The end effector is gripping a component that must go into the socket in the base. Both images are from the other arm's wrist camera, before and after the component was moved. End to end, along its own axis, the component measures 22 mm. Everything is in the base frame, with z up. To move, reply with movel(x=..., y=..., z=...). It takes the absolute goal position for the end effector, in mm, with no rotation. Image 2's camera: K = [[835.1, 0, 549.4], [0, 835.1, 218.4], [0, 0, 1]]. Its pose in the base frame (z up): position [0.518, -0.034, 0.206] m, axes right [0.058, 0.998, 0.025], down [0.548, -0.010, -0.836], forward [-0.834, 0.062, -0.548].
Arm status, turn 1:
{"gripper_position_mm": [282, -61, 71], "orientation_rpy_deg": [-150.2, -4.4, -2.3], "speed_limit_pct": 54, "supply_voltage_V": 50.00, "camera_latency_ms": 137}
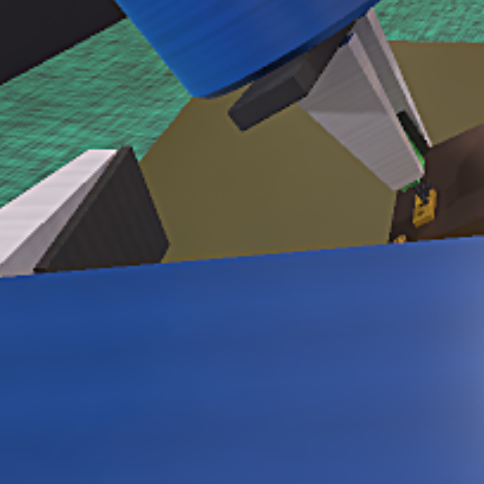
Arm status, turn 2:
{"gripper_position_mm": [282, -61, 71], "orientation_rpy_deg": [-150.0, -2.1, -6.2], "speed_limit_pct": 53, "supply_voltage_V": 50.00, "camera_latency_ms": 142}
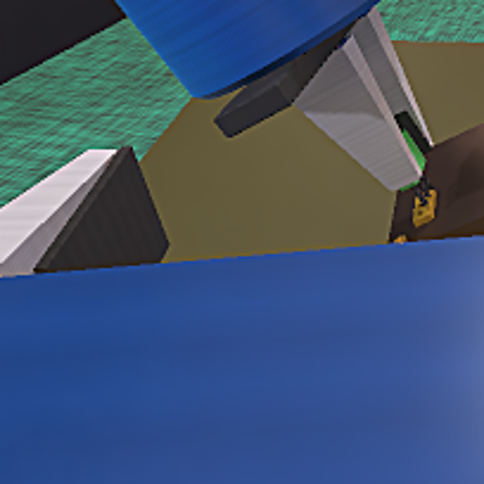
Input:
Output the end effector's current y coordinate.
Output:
-61 mm
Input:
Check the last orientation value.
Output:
[-150.0, -2.1, -6.2]
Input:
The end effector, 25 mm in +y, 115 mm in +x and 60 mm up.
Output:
movel(x=397, y=-36, z=131)
